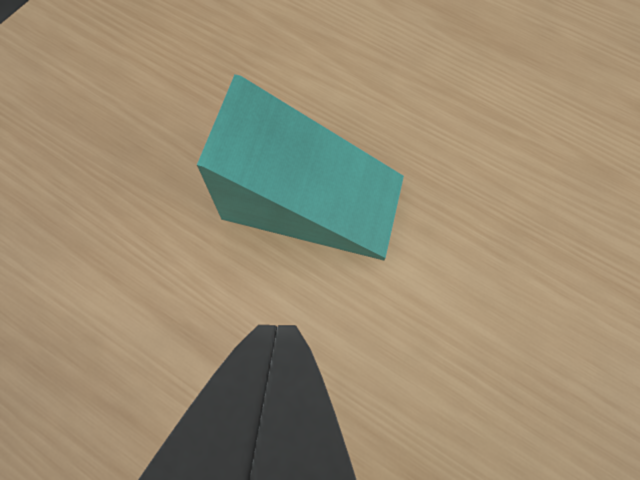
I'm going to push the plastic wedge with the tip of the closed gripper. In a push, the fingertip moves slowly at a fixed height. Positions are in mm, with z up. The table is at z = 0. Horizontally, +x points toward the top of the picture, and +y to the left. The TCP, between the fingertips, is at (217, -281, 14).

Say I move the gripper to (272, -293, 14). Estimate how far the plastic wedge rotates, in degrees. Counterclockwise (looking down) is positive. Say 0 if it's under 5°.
33

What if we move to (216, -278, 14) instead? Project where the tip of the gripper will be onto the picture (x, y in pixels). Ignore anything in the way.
(265, 340)
